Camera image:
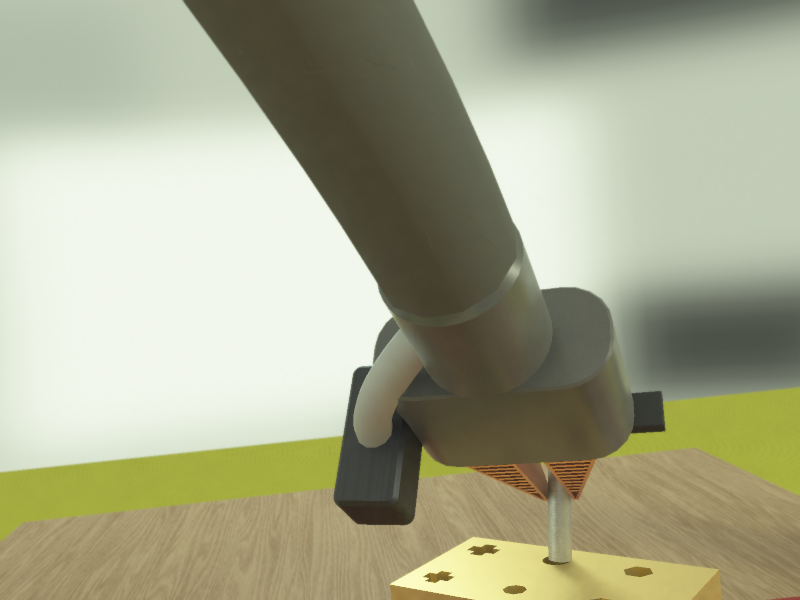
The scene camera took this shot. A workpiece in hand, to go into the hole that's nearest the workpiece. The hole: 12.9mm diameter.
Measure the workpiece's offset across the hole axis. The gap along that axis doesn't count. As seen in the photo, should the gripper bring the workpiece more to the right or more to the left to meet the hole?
It should bring it more to the left.
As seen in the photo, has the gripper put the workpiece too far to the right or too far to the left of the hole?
It has put it too far to the right.
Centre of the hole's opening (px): [556, 560]
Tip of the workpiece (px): [560, 558]
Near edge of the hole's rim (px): [556, 565]
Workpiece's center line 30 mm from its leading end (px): [559, 493]
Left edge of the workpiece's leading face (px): [548, 558]
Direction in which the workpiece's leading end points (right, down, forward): [0.01, 1.00, 0.00]
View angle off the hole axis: 71°
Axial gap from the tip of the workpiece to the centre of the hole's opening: 0.7 mm
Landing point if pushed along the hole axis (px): [560, 560]
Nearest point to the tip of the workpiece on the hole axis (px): [556, 558]
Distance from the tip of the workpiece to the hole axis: 1.8 mm
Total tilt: 5°
